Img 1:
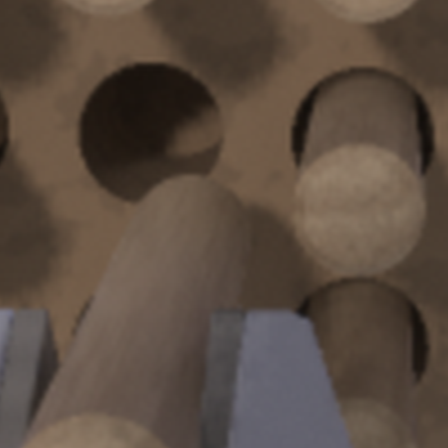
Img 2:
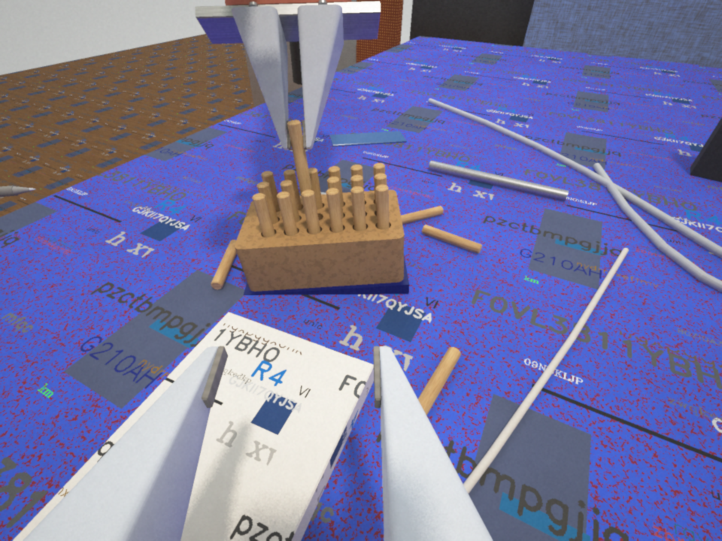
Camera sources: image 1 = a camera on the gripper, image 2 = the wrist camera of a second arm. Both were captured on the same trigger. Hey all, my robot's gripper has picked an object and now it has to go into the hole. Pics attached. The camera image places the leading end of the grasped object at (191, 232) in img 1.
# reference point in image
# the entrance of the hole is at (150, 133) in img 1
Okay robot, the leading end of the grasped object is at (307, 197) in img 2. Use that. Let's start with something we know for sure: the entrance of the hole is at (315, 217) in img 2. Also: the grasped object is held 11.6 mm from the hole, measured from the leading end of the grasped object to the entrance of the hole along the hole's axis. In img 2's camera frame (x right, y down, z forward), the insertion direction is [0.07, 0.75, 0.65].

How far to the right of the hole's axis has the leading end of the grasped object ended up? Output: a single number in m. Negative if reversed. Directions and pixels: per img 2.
-0.0029
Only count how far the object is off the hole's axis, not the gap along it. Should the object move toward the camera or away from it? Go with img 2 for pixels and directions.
toward
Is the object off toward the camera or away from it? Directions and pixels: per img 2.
away
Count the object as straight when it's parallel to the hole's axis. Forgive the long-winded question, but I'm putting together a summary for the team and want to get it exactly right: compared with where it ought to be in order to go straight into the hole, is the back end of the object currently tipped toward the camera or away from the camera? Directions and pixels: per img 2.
Away
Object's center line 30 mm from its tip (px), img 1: (130, 403)
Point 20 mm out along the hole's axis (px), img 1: (109, 194)
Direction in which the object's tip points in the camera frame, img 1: [-0.05, -0.07, 1.00]
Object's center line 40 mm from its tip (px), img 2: (294, 126)
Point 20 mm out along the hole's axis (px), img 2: (310, 186)
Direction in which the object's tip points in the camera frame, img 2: [0.07, 0.78, 0.62]
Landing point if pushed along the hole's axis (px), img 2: (310, 214)
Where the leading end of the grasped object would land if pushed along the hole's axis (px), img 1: (208, 194)
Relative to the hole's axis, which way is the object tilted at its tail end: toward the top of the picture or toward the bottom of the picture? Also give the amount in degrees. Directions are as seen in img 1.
Down, 2 degrees
